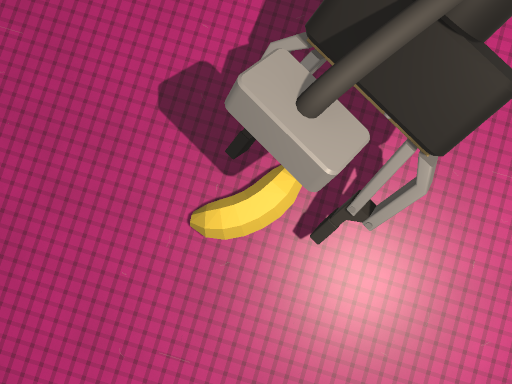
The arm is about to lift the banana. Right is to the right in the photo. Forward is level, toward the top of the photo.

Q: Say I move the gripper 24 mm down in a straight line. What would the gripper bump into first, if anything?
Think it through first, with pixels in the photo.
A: Path of the gripper's tip: (277, 192) to (276, 195)
Height above the table: 27 mm to 3 mm
After 20 mm, a finger hits the table at (247, 153).
Answer: The table
